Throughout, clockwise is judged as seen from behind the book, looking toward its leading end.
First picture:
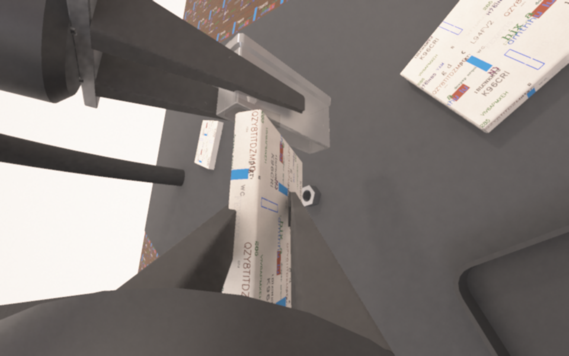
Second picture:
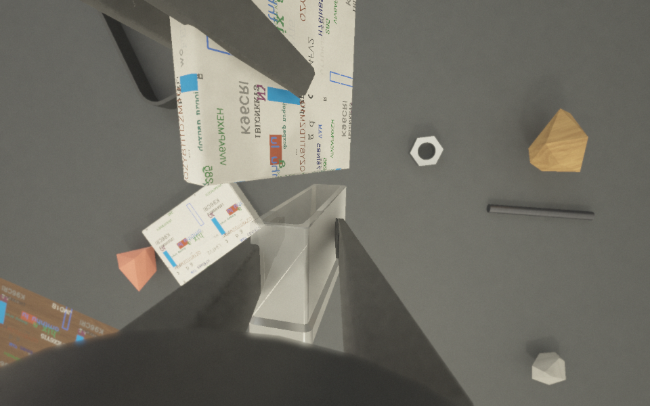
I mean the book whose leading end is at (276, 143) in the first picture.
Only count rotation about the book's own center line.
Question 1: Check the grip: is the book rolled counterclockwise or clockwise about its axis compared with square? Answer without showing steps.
counterclockwise
